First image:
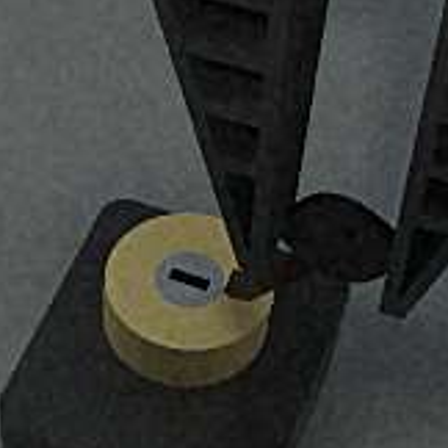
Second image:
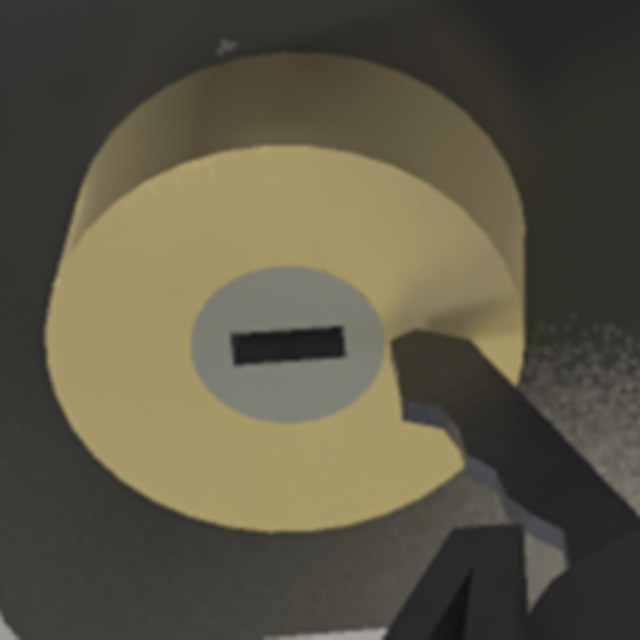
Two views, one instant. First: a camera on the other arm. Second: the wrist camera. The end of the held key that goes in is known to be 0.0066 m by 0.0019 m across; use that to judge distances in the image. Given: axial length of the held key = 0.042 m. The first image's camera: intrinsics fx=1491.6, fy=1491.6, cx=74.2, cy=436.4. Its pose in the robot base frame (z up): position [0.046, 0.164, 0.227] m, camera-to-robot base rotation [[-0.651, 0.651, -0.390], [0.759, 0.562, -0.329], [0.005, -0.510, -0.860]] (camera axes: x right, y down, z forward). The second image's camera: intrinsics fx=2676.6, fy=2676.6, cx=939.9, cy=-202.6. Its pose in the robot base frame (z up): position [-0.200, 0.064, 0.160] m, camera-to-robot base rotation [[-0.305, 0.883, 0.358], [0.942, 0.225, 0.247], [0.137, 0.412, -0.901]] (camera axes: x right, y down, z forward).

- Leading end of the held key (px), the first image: (228, 290)
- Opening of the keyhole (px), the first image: (189, 279)
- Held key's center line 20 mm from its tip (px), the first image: (292, 261)
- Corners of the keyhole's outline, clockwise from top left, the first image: (173, 267), (211, 280), (205, 291), (168, 278)
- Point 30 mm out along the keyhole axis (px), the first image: (202, 169)
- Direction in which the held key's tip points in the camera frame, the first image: [-0.45, 0.16, 0.88]
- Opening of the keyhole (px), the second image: (288, 345)
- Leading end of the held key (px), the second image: (403, 345)
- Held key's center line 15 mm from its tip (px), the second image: (525, 476)
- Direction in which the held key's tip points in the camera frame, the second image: [-0.64, -0.42, 0.65]
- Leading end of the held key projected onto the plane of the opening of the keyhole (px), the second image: (403, 338)
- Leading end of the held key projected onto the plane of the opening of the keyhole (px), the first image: (228, 293)
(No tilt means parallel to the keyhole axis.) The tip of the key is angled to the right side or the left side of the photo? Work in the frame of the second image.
It is angled to the left side.
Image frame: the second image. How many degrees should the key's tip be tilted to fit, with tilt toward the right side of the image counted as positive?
33°
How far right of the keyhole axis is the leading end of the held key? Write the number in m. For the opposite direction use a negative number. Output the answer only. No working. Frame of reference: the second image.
0.007
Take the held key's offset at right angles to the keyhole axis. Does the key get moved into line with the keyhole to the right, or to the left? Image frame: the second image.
left
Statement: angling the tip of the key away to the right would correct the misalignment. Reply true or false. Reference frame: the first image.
true
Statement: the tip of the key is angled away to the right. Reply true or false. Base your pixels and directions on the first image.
false
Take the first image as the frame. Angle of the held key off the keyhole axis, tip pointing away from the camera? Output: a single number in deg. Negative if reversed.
15
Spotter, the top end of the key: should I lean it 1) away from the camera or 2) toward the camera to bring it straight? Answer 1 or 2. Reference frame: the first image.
1
